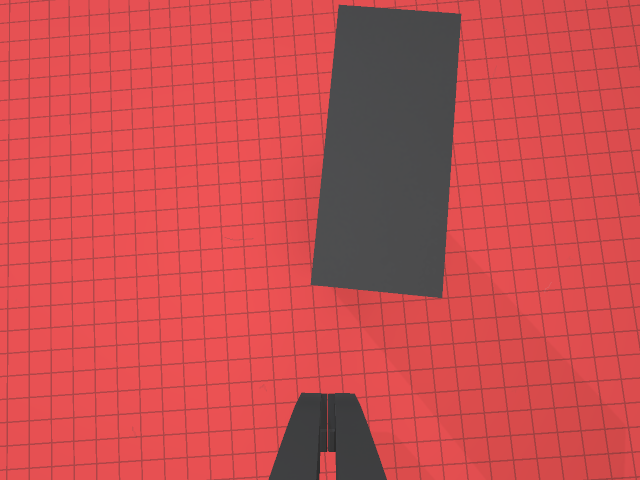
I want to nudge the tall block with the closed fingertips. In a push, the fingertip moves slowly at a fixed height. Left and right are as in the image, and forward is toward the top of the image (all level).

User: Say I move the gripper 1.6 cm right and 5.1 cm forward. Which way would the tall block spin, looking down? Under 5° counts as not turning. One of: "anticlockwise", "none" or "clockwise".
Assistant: anticlockwise

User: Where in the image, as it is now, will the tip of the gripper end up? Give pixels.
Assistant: (370, 260)

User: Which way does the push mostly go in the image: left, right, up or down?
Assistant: up

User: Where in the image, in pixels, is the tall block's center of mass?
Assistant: (363, 196)

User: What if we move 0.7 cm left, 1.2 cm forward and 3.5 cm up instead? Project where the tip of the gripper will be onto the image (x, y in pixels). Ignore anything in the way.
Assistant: (302, 406)

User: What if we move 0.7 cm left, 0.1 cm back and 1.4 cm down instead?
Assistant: (309, 391)

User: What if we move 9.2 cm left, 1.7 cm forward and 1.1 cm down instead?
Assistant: (97, 346)

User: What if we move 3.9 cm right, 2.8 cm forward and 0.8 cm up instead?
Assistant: (442, 327)

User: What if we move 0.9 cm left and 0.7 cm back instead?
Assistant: (301, 423)

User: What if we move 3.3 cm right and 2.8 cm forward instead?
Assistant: (418, 323)

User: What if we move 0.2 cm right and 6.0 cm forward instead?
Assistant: (332, 235)
